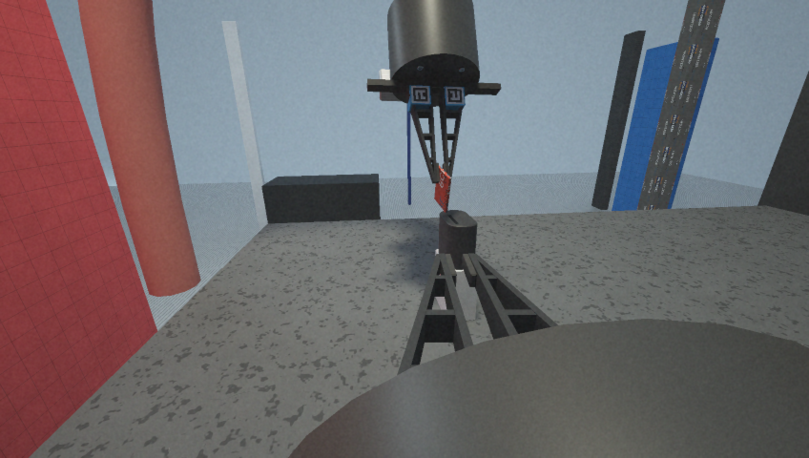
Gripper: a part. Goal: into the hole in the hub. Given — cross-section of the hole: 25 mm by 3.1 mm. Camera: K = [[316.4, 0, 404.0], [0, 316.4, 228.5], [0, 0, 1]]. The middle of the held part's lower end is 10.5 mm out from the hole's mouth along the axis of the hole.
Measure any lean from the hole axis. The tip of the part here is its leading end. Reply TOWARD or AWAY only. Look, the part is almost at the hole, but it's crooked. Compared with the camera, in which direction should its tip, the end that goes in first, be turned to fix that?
TOWARD
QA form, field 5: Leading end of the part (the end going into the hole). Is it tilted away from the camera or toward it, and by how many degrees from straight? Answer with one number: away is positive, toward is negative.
16°
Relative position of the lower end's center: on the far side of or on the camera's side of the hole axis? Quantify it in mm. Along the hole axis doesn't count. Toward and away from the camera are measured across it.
Can't tell exactly from this view: somewhere between 3.0 mm to the camera's side and 9.0 mm to the far side. I'd look again from closer, or from another side.
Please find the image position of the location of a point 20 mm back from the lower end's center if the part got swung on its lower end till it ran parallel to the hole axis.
(441, 182)
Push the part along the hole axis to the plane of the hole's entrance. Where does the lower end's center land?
(440, 217)
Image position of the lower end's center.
(440, 205)
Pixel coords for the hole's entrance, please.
(452, 219)
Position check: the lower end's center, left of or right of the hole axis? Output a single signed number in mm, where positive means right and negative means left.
-10.9
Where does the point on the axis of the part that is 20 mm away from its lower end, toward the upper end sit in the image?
(442, 184)
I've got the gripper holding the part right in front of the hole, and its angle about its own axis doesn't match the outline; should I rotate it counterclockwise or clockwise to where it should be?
Rotate it 10° clockwise.
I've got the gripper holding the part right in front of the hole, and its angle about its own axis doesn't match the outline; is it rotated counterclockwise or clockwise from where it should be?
It's rotated 10° counterclockwise from where it should be.
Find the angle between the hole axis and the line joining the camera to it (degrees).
72
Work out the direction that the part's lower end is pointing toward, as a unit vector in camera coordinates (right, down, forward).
[-0.02, 0.81, 0.59]
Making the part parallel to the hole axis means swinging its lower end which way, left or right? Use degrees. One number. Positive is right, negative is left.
4
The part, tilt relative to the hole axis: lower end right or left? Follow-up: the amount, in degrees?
4° left
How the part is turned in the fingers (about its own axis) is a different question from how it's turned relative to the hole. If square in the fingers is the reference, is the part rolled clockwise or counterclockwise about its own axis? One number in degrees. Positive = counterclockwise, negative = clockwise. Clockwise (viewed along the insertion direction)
10
